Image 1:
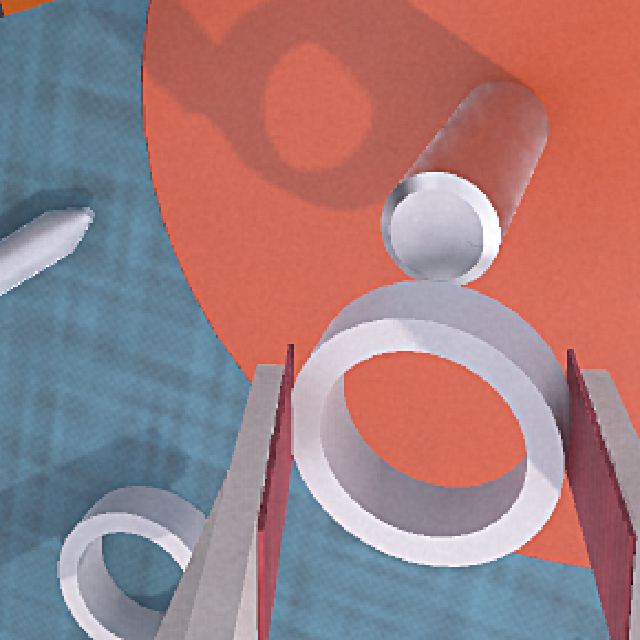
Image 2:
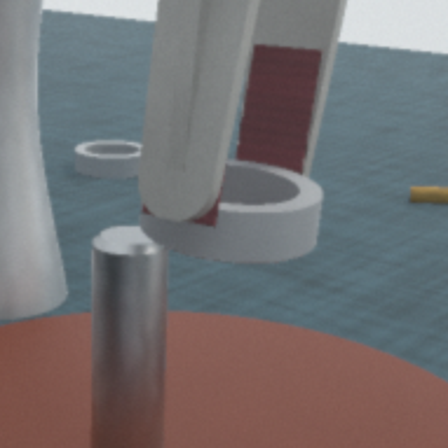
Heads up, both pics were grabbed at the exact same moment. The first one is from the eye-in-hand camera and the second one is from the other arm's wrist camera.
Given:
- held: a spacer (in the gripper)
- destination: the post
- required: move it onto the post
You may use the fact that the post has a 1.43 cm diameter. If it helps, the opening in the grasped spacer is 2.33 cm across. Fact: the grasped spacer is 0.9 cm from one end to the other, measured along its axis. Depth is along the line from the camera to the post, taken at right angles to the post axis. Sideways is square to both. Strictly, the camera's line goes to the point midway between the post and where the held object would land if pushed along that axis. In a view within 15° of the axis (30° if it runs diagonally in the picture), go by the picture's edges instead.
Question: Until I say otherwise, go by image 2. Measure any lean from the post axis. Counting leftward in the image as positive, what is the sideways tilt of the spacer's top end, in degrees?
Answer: -3°
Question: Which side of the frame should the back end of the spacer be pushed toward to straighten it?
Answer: Left
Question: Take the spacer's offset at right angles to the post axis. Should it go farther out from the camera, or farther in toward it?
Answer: Farther out from the camera, 7.9 mm.
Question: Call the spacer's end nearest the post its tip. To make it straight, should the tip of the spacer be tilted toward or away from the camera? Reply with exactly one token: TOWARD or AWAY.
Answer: TOWARD
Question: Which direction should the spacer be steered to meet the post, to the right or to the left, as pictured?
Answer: It should be steered to the left.
